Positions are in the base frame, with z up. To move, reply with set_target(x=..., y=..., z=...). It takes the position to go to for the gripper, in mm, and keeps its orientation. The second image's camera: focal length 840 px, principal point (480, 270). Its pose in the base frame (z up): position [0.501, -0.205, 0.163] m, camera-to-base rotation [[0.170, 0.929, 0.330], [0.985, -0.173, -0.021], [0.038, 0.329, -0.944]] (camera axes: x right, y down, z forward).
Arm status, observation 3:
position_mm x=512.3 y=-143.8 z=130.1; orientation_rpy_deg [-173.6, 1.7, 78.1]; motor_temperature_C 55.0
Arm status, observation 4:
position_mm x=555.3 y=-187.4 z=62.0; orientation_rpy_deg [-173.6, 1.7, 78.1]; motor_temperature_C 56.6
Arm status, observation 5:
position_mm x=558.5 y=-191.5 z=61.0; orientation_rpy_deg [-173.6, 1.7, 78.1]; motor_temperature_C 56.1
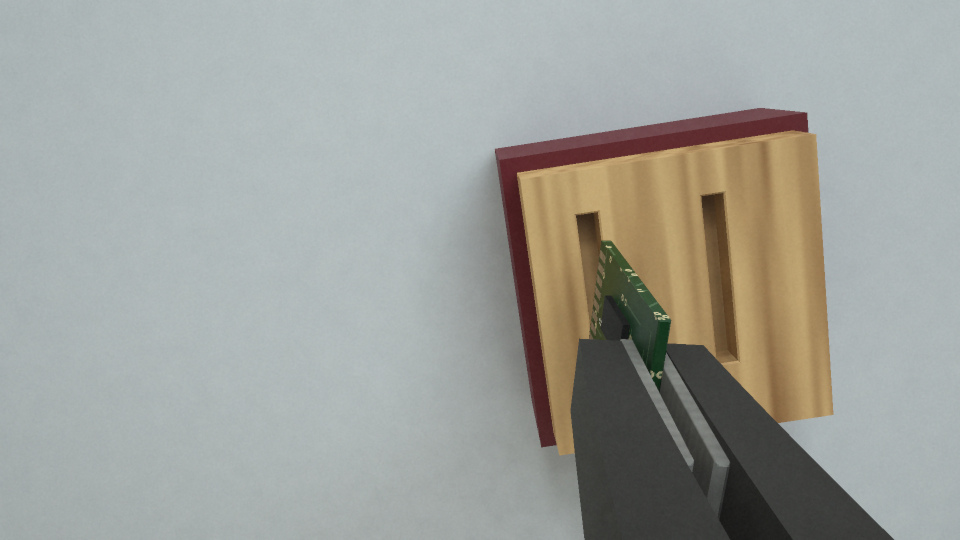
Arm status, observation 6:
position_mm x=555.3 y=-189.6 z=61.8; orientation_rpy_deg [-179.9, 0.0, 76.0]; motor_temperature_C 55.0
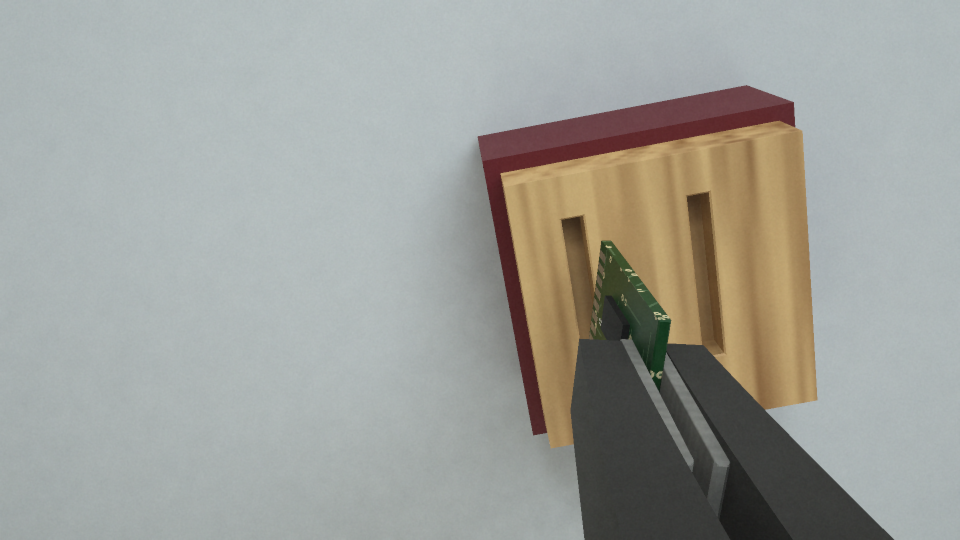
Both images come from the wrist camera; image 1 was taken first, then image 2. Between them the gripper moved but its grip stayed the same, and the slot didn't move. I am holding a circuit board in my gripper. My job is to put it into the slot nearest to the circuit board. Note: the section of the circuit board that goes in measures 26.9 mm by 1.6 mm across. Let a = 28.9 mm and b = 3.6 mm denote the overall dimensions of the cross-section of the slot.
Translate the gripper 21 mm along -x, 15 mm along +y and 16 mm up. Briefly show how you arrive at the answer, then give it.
Now at x=555.3 y=-189.6 z=61.8
Move by x=-21.0 y=15.0 z=16.0
x: 555.3 - 21.0 = 534.3
y: -189.6 + 15.0 = -174.6
z: 61.8 + 16.0 = 77.8
=> set_target(x=534.3, y=-174.6, z=77.8)
